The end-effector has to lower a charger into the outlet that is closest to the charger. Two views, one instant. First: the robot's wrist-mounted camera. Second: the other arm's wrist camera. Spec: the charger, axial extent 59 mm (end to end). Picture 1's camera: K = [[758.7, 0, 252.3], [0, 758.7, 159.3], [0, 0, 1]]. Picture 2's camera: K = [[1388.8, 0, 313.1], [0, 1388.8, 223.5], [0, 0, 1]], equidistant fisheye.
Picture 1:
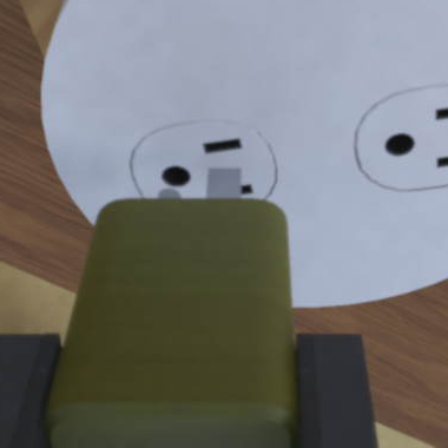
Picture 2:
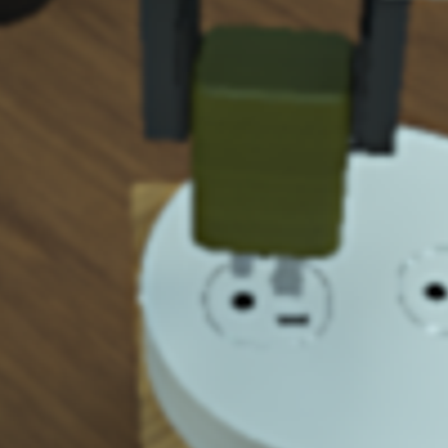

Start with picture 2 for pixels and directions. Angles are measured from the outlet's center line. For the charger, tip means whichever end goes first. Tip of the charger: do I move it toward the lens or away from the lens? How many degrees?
Away from the lens, 6°

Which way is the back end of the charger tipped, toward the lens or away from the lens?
Away from the lens

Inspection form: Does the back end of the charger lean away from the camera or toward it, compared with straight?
The back end leans 6° away from the camera.

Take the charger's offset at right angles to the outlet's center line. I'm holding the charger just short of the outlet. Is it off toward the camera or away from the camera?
It's off away from the camera.

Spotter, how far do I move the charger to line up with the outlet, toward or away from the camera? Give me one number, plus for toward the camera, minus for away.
+1 mm

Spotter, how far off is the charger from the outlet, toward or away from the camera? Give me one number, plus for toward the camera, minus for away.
-1 mm

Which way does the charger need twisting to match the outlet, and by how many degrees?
Counterclockwise, 10°
